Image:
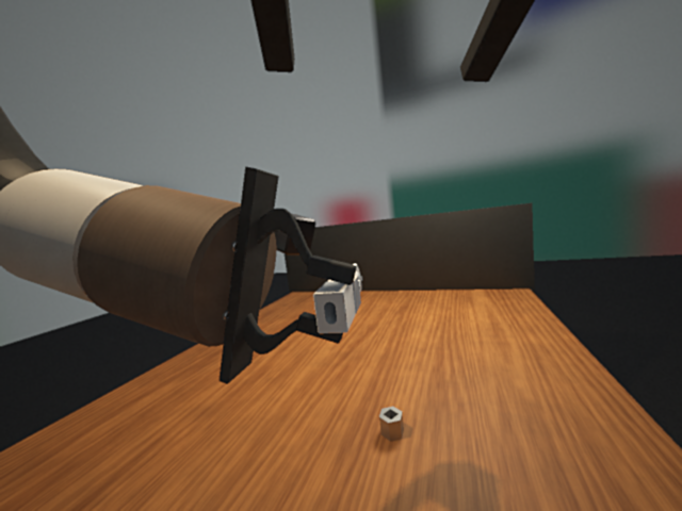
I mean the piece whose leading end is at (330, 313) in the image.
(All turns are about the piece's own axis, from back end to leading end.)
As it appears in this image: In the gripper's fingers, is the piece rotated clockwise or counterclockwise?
Counterclockwise
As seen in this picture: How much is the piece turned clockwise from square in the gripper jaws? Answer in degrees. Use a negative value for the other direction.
-18
